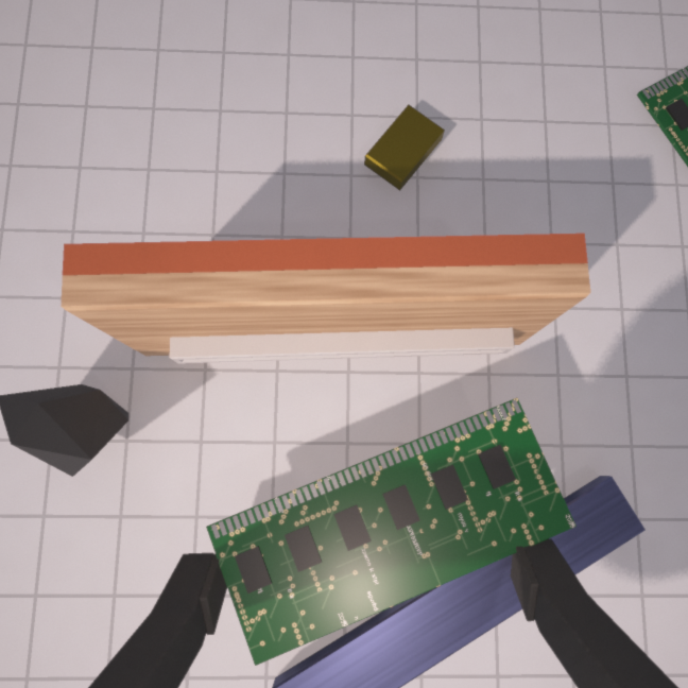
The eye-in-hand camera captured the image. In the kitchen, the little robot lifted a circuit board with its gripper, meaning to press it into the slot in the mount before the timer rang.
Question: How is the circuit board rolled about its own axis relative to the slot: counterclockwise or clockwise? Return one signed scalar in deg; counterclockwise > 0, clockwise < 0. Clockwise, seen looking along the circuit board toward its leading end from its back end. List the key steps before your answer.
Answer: Across its leading end, its midline runs from (214, 522) to (509, 400)
Matched to the slot, that would run from (213, 523) to (507, 401)
So it's rolled about 2° counterclockwise
So: +2
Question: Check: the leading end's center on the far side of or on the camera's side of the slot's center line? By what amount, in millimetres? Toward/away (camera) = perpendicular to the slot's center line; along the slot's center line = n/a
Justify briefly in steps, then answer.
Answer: Leading end at (364, 460), slot at (344, 356)
Gap along the axis ≈ 30.0 mm
Pushed straight in, it lands at (360, 352)
Its miss has a component of 2.6 px towards the camera
Scale that way ≈ 0.74 px/mm
Offset = 2.6 / 0.74 = 3.5 mm
So: Camera's side, 3.5 mm
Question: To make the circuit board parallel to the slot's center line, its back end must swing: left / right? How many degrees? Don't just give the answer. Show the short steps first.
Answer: Leading end at (364, 460)
30 mm back along its center line: (407, 566)
If it were straight, that would be at (369, 575)
The difference has a component of 38.9 px right
At about 3.78 px/mm, that's 38.9 / 3.78 = 10.3 mm
Its back end leans asin(10.3 / 30) = 20° that way, so its leading end points left
So: Left, 20°
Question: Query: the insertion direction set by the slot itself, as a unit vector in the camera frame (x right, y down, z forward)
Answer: [-0.04, -0.99, 0.16]
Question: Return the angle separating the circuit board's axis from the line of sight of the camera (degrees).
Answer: 89°
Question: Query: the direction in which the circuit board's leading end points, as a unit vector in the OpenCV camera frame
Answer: [-0.38, -0.91, 0.15]
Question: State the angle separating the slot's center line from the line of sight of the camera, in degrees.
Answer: 78°
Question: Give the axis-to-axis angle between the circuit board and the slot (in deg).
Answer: 20°
